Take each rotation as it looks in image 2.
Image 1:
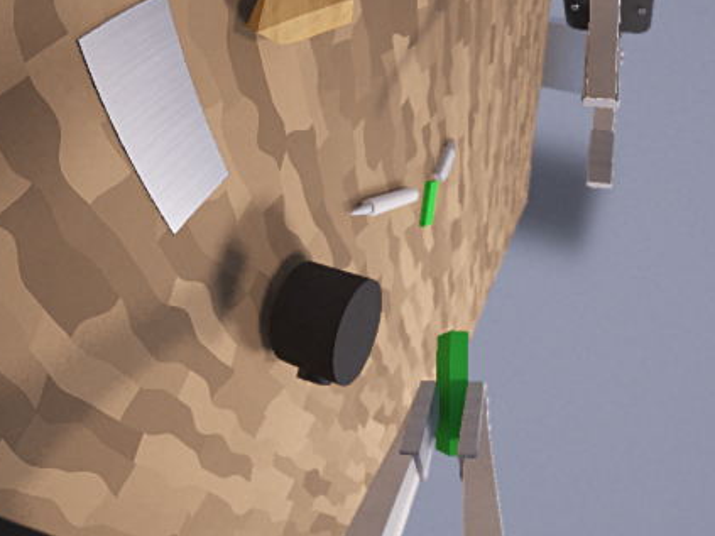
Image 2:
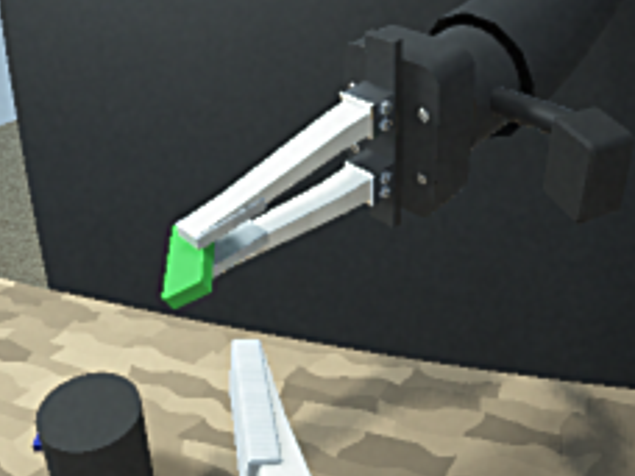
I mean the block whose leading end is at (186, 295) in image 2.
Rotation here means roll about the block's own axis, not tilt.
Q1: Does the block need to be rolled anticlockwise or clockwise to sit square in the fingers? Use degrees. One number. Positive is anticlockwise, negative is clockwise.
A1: -27
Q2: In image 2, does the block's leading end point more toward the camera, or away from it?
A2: toward
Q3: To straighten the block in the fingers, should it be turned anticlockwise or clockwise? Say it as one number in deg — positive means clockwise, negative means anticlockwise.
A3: 27
